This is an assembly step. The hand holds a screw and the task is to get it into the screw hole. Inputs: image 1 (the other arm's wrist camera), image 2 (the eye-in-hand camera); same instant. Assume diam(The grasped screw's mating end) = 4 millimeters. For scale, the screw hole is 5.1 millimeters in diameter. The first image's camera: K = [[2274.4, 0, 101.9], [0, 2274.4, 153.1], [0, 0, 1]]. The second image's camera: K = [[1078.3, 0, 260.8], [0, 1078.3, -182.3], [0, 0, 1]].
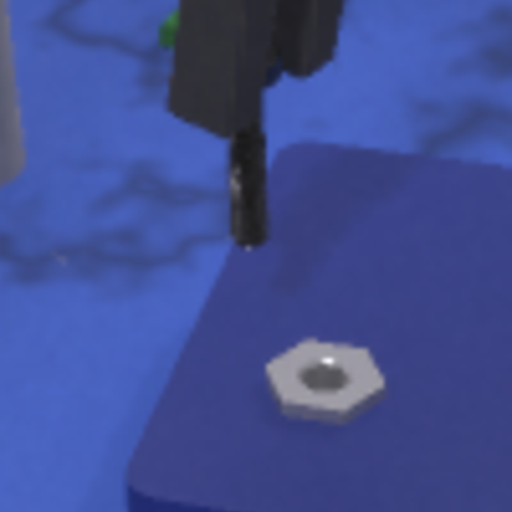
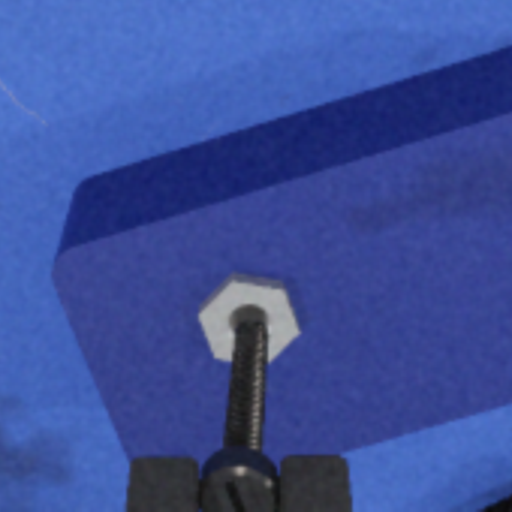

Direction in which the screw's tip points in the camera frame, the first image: [0.07, 0.83, 0.55]
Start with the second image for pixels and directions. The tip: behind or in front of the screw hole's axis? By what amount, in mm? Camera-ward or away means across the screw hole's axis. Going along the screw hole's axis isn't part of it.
In front, 9.5 mm
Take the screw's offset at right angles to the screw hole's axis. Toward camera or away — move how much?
9.5 mm away from the camera.
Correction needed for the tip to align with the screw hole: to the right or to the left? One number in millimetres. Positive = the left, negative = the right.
0.3
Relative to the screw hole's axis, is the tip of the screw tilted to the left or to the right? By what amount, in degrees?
Right, 3.6 deg
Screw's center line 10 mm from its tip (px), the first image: (246, 159)
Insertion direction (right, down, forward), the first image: [0.03, 0.86, 0.51]
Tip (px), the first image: (250, 238)
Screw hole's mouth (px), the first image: (325, 375)
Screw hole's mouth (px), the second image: (249, 324)
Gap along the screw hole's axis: 13.7 mm
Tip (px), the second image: (251, 333)
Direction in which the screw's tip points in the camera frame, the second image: [0.05, -0.22, 0.97]
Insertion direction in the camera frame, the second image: [-0.02, -0.22, 0.98]
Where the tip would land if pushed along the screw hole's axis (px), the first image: (250, 345)
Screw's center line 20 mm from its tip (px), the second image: (240, 478)
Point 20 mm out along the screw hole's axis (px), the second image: (250, 449)
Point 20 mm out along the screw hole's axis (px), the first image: (328, 215)
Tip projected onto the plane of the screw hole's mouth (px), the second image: (251, 257)
